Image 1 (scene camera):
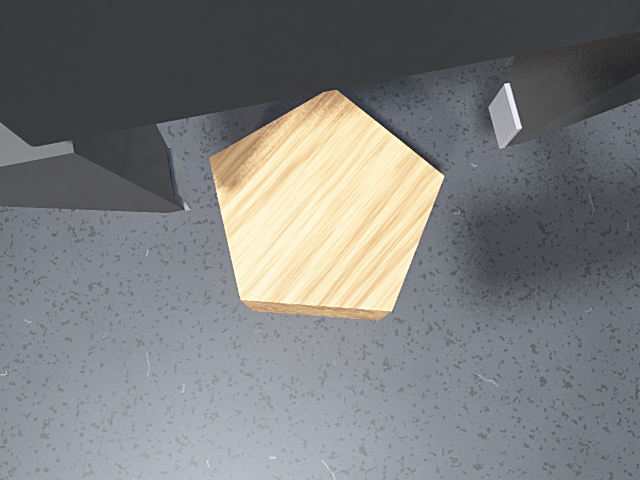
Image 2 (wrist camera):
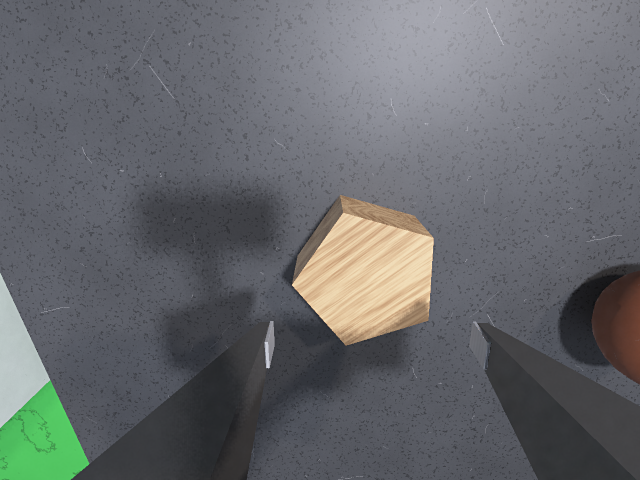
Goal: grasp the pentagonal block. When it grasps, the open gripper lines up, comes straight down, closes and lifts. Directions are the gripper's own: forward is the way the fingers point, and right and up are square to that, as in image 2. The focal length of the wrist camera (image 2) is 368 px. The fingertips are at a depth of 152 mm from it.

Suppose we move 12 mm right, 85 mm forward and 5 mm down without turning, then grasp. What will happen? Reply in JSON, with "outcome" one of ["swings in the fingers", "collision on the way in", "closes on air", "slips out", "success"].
{"outcome": "collision on the way in"}
